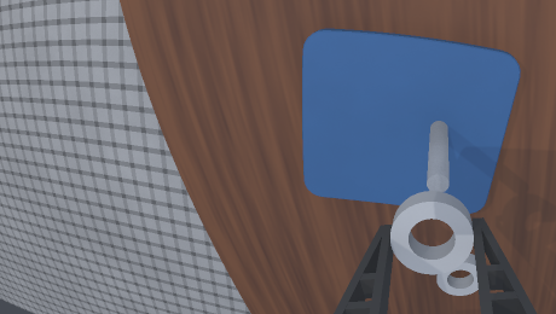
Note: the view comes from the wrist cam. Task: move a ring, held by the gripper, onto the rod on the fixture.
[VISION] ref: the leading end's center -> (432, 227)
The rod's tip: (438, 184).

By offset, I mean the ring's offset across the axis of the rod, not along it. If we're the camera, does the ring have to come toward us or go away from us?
toward us
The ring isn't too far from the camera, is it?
Yes, it is.
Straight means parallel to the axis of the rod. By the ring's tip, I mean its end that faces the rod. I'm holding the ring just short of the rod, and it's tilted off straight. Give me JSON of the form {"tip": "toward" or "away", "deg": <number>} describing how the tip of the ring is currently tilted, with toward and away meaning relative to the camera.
{"tip": "away", "deg": 10}
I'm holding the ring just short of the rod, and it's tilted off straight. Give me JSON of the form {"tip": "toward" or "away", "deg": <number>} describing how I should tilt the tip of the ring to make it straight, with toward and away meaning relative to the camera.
{"tip": "toward", "deg": 10}
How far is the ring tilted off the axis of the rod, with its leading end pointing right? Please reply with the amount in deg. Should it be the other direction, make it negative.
0
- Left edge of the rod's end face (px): (426, 183)
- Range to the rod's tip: 16.3 cm
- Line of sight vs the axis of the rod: 32°
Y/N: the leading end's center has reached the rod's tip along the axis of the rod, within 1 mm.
No
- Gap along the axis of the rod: 11 mm
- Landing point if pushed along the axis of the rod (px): (432, 211)
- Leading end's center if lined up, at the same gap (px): (437, 199)
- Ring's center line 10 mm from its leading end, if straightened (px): (431, 243)
